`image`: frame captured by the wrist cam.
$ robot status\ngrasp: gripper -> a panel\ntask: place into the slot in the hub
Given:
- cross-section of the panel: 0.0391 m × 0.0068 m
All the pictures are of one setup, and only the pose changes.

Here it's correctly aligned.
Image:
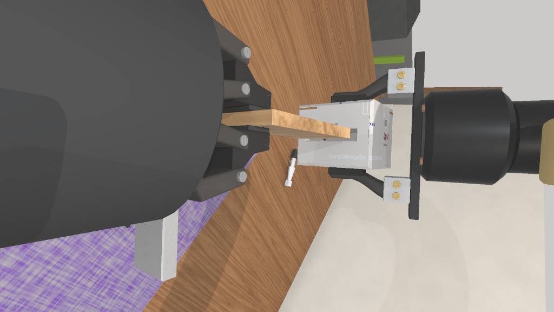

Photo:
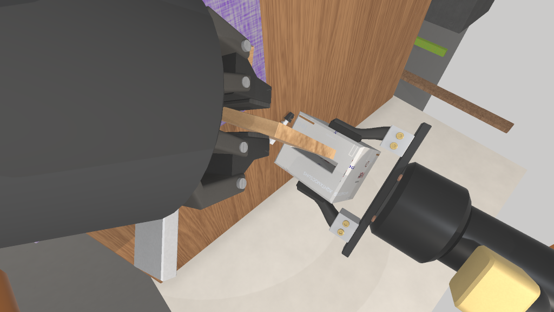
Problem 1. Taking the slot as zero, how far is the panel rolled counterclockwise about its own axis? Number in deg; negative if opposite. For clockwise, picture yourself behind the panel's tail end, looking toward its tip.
12.9
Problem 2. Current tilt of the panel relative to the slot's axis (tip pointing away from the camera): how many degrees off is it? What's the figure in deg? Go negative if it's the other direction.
4.2
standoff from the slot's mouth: 10 mm
